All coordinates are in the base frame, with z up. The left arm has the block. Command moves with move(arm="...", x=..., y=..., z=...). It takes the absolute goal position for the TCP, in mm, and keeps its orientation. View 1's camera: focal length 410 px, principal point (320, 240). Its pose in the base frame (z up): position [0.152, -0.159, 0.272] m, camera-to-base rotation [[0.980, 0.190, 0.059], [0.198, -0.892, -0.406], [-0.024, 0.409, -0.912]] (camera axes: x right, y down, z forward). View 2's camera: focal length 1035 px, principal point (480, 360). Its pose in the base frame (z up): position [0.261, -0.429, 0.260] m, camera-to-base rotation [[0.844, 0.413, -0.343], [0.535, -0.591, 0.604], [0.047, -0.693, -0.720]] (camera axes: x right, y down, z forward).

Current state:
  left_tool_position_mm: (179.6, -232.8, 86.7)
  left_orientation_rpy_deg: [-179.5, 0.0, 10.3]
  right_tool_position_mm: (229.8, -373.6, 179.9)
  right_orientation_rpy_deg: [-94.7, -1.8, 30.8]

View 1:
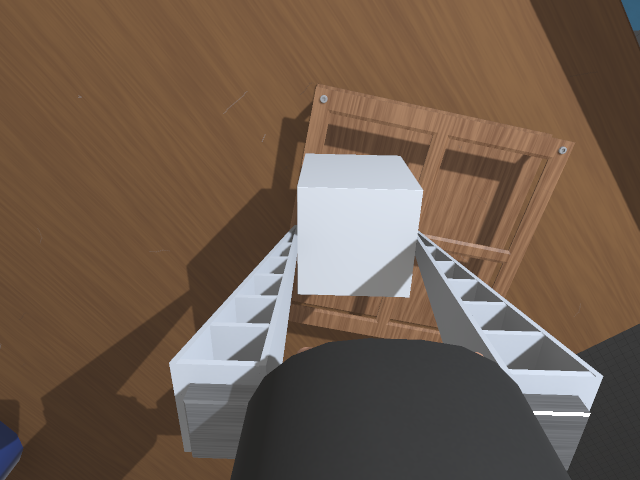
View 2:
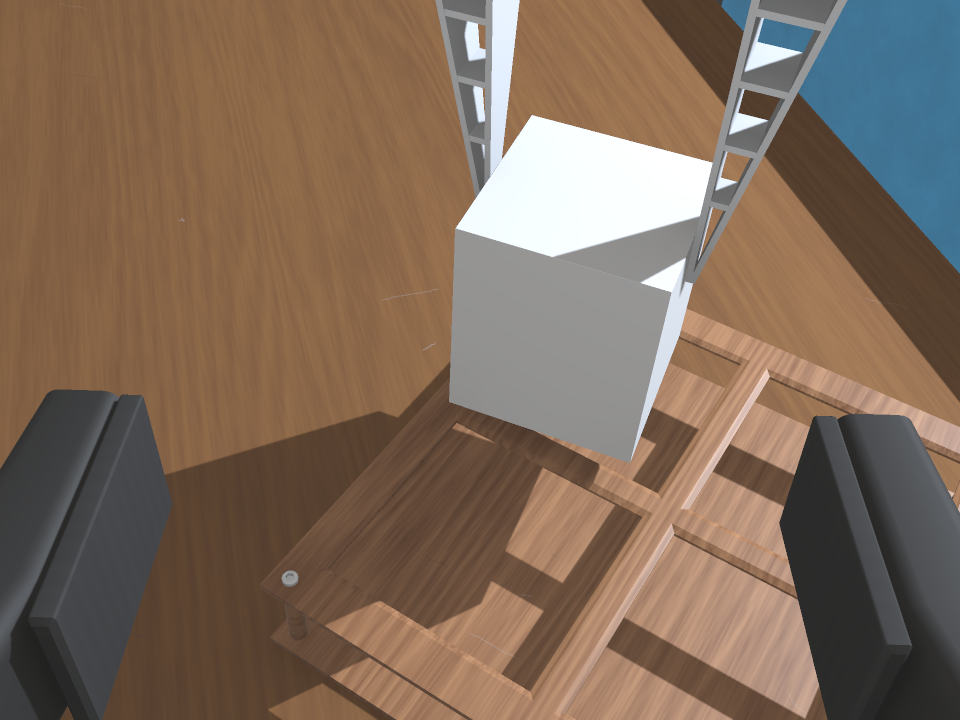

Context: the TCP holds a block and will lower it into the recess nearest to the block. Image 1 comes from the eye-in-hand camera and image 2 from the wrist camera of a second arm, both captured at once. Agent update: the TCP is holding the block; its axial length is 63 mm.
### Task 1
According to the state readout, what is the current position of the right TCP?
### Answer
(229.8, -373.6, 179.9)

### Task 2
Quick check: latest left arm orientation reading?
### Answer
[-179.5, 0.0, 10.3]

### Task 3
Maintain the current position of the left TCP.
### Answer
move(arm="left", x=179.6, y=-232.8, z=86.7)
